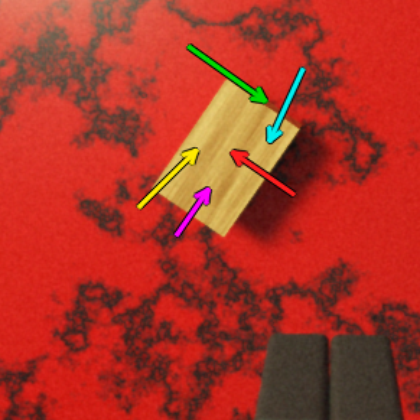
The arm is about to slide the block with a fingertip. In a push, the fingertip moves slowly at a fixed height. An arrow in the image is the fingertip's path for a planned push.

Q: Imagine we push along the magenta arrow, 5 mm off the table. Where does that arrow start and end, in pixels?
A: From [176, 234] to [208, 189]

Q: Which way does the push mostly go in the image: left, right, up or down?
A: up

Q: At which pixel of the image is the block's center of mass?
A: [230, 155]

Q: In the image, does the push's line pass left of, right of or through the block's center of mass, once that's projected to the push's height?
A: Through it

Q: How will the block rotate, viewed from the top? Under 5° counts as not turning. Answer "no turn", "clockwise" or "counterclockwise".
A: no turn
